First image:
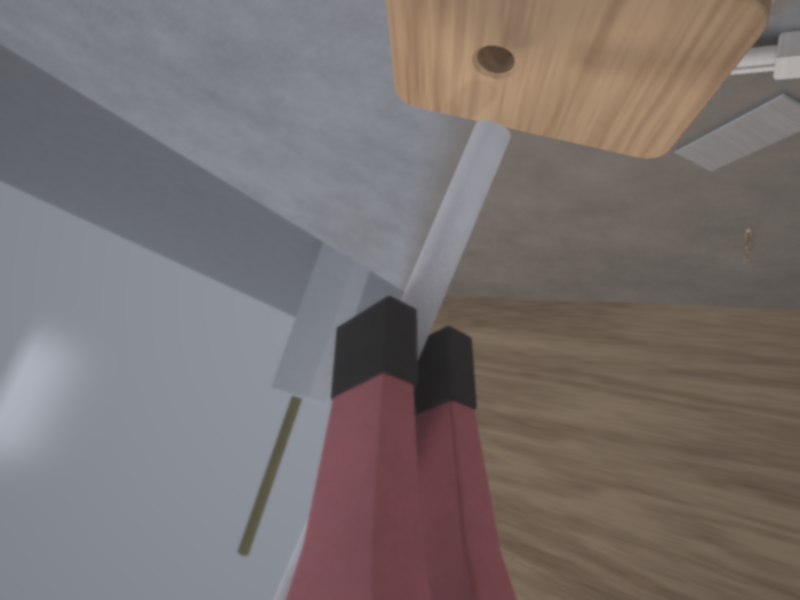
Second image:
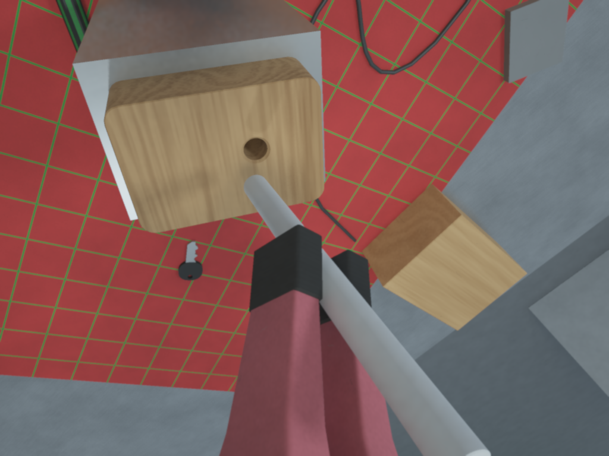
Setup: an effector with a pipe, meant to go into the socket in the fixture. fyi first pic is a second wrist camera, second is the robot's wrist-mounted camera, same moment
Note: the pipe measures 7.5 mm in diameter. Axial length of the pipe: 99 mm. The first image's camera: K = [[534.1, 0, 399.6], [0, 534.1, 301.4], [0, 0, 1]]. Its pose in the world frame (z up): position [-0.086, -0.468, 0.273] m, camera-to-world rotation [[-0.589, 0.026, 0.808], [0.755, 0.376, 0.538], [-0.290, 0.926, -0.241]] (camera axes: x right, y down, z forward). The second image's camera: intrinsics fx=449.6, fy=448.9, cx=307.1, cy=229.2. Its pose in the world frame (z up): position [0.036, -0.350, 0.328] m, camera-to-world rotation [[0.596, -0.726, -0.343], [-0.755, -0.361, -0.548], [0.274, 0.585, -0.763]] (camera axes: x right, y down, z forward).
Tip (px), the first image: [493, 130]
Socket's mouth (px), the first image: [494, 62]
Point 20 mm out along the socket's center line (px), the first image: [470, 142]
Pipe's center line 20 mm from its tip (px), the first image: [455, 220]
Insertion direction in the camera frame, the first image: [0.29, -0.93, 0.24]
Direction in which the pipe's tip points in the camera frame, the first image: [0.39, -0.92, 0.10]
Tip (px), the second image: [255, 186]
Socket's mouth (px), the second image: [256, 150]
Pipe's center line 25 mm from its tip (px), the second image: [282, 222]
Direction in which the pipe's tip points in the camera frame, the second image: [-0.38, -0.46, 0.81]
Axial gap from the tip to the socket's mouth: 17.9 mm
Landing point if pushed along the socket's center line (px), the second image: [245, 159]
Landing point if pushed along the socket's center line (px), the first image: [514, 57]
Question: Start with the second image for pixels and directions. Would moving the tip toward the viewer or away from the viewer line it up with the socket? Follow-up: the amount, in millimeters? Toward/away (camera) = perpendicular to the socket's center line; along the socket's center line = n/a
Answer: 1.8 mm toward
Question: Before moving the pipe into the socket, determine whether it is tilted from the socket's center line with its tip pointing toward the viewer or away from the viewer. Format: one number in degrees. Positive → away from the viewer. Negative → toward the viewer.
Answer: 5.6
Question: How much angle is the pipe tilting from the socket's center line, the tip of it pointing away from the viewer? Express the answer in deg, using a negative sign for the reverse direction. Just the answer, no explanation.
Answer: 5.6
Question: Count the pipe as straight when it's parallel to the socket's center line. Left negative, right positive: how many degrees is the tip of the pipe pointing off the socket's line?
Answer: -8.0°
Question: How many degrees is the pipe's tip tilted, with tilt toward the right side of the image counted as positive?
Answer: -8.0°
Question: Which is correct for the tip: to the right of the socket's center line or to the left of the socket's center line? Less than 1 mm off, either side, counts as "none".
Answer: Left
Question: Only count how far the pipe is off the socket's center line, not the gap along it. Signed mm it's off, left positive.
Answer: 4.3 mm
